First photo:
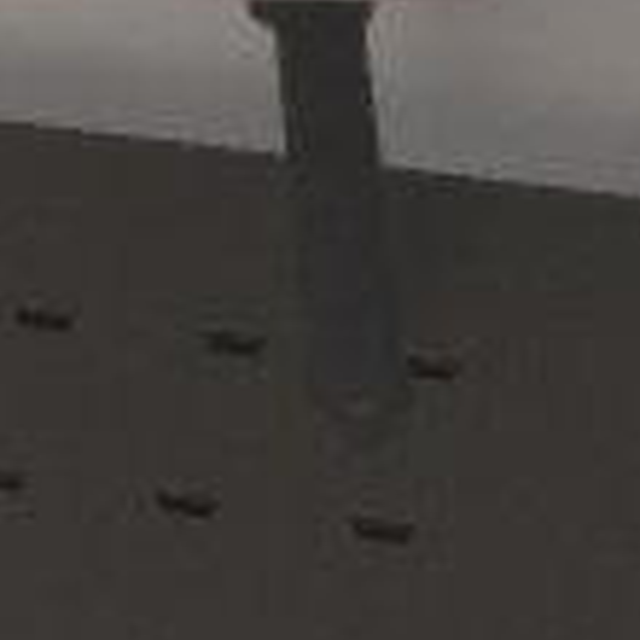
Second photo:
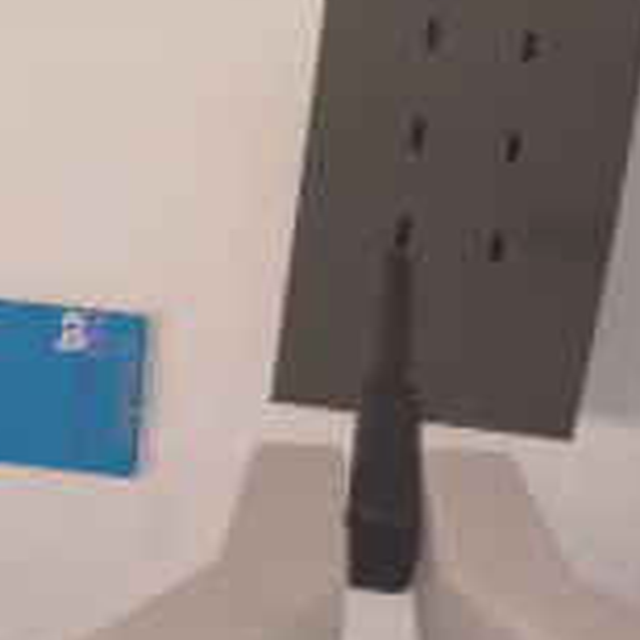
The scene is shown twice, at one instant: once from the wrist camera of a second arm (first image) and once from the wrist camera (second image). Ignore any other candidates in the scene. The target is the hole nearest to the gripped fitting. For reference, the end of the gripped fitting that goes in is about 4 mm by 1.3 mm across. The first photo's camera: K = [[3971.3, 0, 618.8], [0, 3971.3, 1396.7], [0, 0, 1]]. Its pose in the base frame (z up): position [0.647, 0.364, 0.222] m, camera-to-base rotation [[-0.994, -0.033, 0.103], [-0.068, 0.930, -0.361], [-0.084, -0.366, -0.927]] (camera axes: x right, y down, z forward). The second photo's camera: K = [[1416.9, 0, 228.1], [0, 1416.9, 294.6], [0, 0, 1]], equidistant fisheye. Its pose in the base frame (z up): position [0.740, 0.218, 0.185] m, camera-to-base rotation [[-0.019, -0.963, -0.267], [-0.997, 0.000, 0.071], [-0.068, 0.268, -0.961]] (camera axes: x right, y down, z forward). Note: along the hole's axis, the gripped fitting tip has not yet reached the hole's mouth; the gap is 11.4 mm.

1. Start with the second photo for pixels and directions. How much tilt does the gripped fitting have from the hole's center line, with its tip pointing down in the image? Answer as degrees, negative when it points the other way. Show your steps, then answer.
Tip at (396, 255)
50 mm back along its center line: (388, 414)
If it were straight, that would be at (419, 373)
The difference has a component of 43.0 px down in the image
At about 9.2 px/mm, that's 43.0 / 9.2 = 4.7 mm
Its tail end leans asin(4.7 / 50) = 5° that way, so its tip points up in the image
Answer: -5

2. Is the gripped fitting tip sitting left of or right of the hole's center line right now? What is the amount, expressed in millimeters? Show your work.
Tip at (396, 255), hole at (403, 233)
Gap along the axis ≈ 11.4 mm
Pushed straight in, it lands at (393, 236)
Its miss has a component of 10.2 px left
Scale that way ≈ 6.94 px/mm
Offset = 10.2 / 6.94 = 1.5 mm
Answer: left, 1.5 mm
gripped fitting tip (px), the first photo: (365, 451)
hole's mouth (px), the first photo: (384, 528)
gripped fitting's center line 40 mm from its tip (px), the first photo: (326, 85)
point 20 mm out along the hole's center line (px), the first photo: (342, 356)
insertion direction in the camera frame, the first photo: [0.08, 0.37, 0.93]
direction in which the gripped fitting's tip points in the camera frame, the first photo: [0.00, 0.30, 0.95]
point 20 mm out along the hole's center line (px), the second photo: (411, 267)
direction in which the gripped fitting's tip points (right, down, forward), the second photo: [0.13, -0.36, 0.93]
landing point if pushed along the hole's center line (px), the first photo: (388, 546)
